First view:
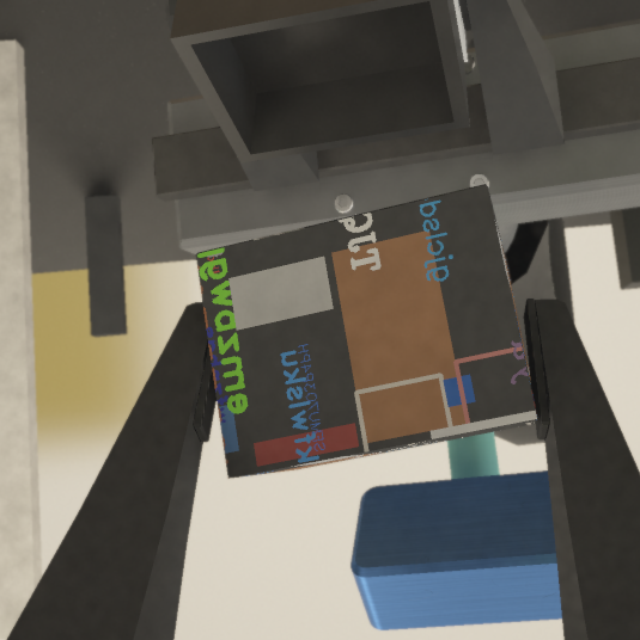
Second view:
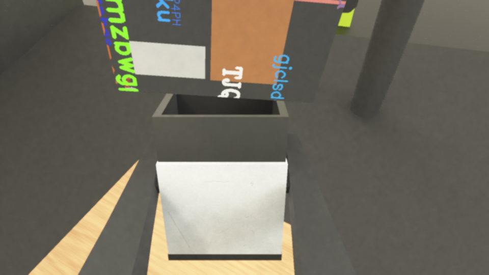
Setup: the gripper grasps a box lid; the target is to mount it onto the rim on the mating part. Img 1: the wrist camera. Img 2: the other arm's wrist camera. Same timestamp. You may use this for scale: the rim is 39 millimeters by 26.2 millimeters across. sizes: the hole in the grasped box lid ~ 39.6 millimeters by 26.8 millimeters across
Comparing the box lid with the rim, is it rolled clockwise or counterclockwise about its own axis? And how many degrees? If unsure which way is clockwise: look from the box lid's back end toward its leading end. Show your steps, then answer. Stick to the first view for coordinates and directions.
Across its leading end, its midline runs from (236, 273) to (494, 213)
Matched to the rim, that would run from (235, 273) to (495, 214)
So it's rolled about 1° counterclockwise
So: Counterclockwise, 1°
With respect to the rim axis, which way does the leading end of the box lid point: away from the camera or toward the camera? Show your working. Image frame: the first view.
If it were straight, the box lid would be seen about 54° from end-on
It's seen about 74° from end-on
Its back end leans 74 - 54 = 20° away from the camera, so its leading end points toward the camera
So: Toward
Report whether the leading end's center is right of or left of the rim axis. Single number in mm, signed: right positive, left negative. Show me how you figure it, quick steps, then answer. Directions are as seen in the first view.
Leading end at (362, 244), rim at (330, 85)
Gap along the axis ≈ 17.5 mm
Pushed straight on, it lands at (362, 160)
Its miss has a component of 33.3 px right
Scale that way ≈ 6.27 px/mm
Offset = 33.3 / 6.27 = 5.3 mm
So: +5.3
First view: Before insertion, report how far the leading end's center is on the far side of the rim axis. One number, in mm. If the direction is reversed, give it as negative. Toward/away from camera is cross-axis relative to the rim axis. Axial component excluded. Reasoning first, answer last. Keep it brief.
The first view: leading end at (362, 244), rim at (330, 85)
The second view: leading end at (219, 58), rim at (222, 101)
Let g be the gap along the axis, d the offset away from the first view's camera, and s the offset to the right in the first view
s ≈ 5.3 mm
In the first view it looks 23.7 mm out along the axis: 0.68 g + 0.73 d - 0.02 s = 23.7
In the second view it looks 10.6 mm out along the axis: 0.94 g - 0.32 d - 0.11 s = 10.6
Solving: g = 17.5 mm, d = 16.3 mm
So: +16.3
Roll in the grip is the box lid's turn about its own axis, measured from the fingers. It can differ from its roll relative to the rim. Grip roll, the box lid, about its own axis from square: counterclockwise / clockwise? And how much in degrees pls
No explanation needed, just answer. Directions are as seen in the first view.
Counterclockwise, 10°
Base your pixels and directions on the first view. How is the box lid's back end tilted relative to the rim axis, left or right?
Right
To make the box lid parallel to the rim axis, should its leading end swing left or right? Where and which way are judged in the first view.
Right
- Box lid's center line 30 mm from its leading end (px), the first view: (396, 431)
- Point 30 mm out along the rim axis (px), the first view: (325, 248)
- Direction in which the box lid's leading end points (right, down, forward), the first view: [-0.18, -0.97, 0.16]
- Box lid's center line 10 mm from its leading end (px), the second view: (221, 21)
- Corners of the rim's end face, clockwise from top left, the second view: (169, 88), (279, 88), (288, 116), (151, 116)
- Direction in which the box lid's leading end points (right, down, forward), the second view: [-0.09, 0.67, 0.74]
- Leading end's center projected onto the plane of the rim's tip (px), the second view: (221, 122)
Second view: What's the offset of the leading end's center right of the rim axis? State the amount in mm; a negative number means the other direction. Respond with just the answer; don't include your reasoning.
-0.5
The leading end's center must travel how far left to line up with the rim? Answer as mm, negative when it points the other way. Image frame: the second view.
-0.5
